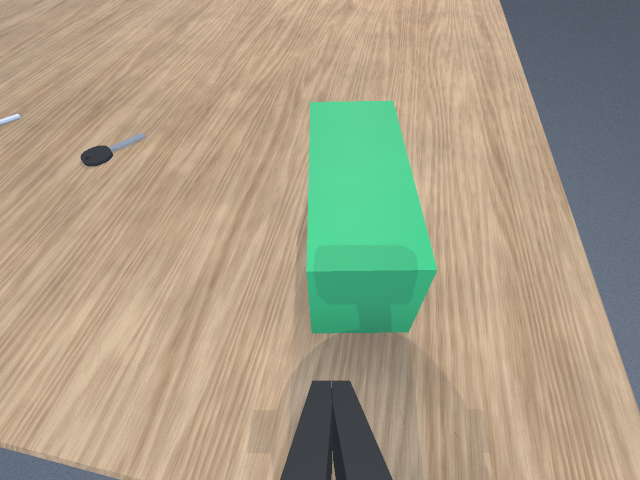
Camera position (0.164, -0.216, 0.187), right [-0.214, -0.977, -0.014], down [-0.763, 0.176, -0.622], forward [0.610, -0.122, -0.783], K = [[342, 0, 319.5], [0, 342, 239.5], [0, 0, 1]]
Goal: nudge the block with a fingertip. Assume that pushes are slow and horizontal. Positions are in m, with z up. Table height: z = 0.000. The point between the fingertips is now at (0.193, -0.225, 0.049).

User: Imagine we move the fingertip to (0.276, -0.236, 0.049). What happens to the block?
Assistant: It slides, and turns clockwise by about 10° (seen from above).

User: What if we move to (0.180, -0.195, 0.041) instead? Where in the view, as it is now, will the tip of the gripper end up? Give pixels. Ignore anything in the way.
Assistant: (256, 471)

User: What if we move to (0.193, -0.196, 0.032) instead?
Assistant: (260, 432)

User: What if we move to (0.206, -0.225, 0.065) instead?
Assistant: (323, 356)

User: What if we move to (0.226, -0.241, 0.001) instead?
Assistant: (345, 357)
